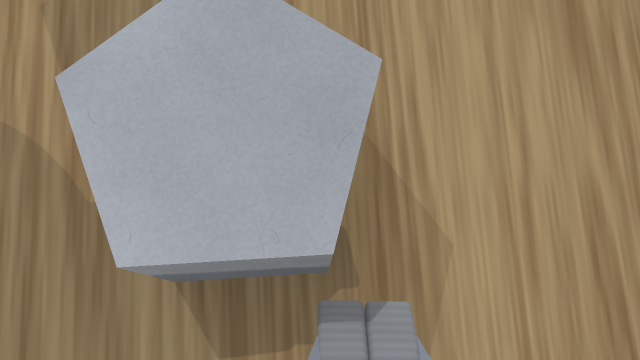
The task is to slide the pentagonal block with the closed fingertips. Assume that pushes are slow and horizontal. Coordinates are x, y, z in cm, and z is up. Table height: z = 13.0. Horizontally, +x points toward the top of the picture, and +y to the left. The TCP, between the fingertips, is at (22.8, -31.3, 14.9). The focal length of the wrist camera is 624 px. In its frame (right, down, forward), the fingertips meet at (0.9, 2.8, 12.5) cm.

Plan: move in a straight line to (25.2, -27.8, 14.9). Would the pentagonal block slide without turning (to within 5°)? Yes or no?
No

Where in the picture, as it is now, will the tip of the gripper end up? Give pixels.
(191, 204)

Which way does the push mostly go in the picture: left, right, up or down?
left

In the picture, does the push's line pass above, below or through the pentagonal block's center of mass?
Below it
